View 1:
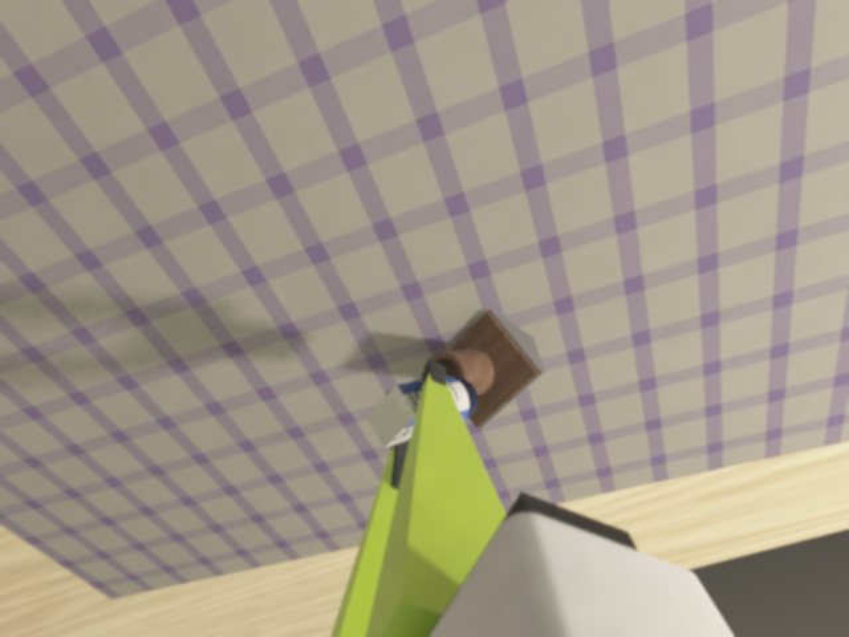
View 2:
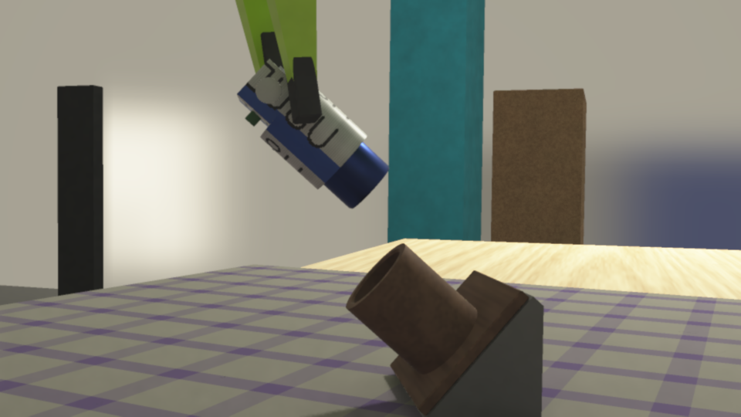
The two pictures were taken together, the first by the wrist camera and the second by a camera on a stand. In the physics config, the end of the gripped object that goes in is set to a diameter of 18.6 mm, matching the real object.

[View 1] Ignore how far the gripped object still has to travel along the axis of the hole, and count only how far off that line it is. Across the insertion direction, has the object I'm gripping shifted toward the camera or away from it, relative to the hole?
It has shifted toward the camera.
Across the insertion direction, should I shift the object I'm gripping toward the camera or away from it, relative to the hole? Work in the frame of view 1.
I should shift it away from the camera.
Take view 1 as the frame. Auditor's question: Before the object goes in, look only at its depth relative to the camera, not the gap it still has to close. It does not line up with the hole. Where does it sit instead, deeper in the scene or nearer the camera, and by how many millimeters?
Nearer the camera, 20.4 mm
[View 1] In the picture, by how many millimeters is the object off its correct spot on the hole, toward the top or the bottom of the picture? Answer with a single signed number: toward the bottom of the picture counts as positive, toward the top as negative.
+11.7 mm
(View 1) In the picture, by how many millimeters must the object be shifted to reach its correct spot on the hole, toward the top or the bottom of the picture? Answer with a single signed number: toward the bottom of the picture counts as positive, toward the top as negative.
-11.7 mm
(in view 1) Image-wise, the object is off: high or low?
Low
